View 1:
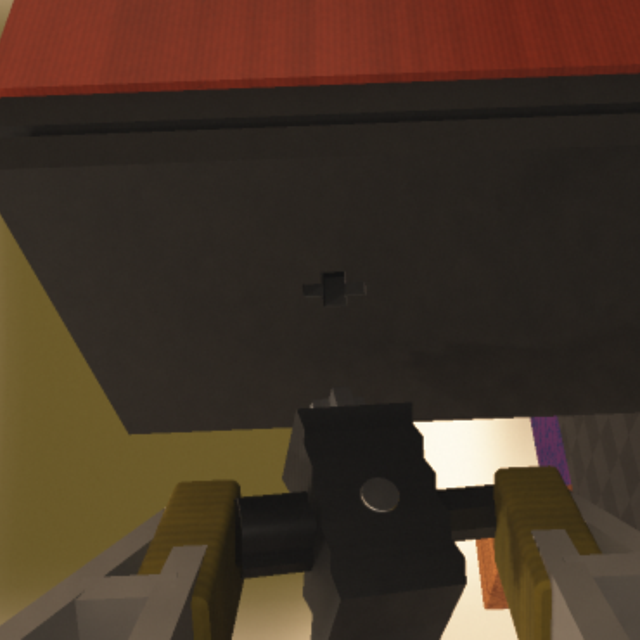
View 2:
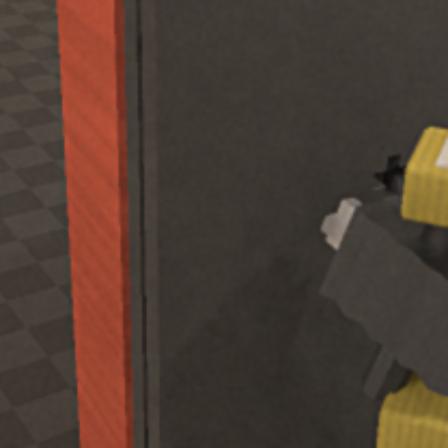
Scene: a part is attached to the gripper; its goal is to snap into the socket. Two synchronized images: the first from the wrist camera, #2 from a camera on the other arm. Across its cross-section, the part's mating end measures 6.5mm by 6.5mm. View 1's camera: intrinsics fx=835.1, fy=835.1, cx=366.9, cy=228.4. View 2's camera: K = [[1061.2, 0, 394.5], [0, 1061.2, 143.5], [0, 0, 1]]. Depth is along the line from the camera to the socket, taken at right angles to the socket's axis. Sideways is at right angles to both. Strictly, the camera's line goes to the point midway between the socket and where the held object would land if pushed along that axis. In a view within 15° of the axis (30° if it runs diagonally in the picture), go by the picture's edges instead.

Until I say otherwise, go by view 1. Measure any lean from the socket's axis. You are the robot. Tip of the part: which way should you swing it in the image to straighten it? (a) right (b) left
a
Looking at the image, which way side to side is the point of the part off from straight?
Left
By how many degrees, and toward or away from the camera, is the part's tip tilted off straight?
13 degrees, away from the camera.
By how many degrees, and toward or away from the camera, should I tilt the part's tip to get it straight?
13 degrees, toward the camera.
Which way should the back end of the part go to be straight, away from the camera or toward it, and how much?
Away from the camera, 13 degrees.
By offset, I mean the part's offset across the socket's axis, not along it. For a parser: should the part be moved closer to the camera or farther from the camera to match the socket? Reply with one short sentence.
It should be moved closer to the camera.
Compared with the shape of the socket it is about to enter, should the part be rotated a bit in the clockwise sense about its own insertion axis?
No
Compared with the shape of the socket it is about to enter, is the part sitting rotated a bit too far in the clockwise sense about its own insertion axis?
Yes
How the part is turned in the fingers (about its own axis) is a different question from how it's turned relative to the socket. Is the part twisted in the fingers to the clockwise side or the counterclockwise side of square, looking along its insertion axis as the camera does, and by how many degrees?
the clockwise side, 12 degrees
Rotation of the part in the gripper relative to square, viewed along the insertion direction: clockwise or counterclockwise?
Clockwise
